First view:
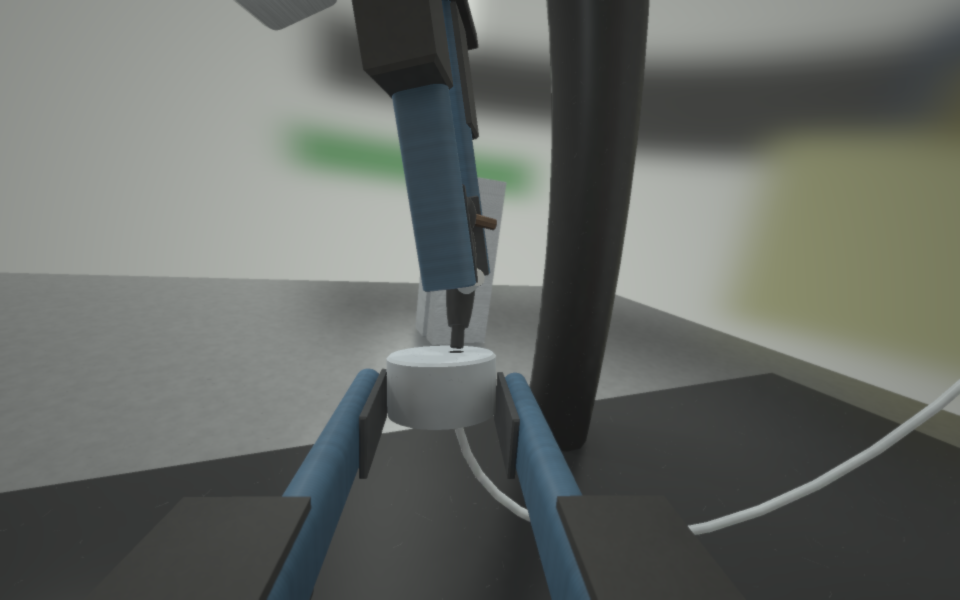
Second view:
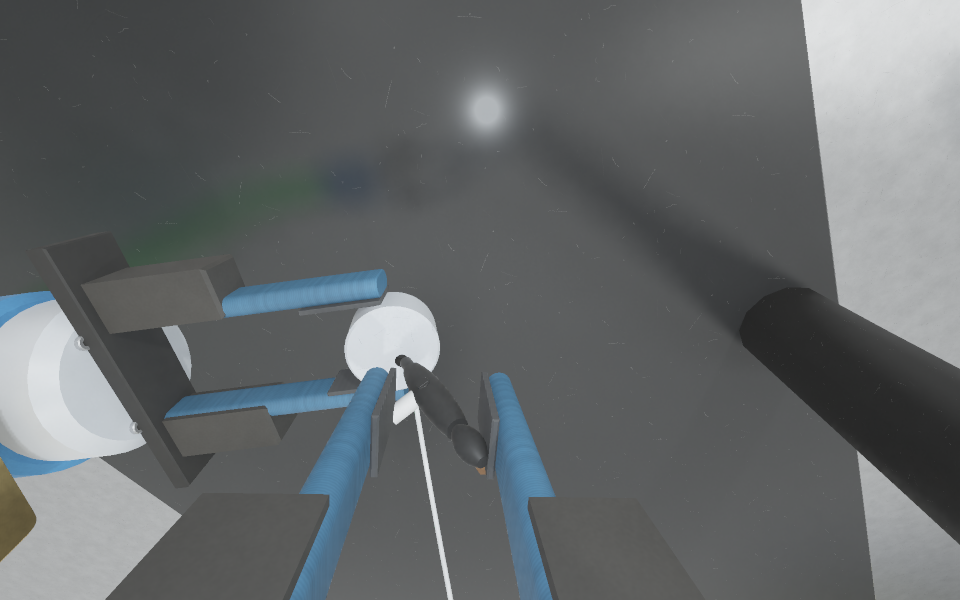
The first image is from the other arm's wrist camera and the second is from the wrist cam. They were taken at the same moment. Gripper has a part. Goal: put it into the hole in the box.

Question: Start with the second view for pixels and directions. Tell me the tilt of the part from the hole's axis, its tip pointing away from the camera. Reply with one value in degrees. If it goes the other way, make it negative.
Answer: -1
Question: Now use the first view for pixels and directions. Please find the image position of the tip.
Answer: x=456, y=347
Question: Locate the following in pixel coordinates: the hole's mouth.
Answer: x=456, y=351
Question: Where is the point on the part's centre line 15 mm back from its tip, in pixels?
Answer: x=460, y=298
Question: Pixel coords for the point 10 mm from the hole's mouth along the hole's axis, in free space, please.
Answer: x=455, y=317
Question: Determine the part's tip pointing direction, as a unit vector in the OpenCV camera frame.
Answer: [-0.05, 0.95, -0.30]
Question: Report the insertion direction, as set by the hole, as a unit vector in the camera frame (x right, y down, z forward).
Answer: [0.01, 1.00, 0.03]
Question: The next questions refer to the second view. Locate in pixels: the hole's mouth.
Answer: x=401, y=360
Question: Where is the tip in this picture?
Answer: x=405, y=362
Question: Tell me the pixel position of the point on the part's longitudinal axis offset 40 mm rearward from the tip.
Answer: x=463, y=436
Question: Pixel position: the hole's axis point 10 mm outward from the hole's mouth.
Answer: x=401, y=376
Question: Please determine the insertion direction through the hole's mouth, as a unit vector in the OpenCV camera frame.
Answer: [-0.20, -0.31, 0.93]
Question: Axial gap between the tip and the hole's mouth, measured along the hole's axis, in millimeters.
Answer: 1.0 mm
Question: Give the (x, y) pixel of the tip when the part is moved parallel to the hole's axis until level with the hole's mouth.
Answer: x=405, y=360
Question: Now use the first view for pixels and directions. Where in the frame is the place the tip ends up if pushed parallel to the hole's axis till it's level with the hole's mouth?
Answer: x=456, y=351
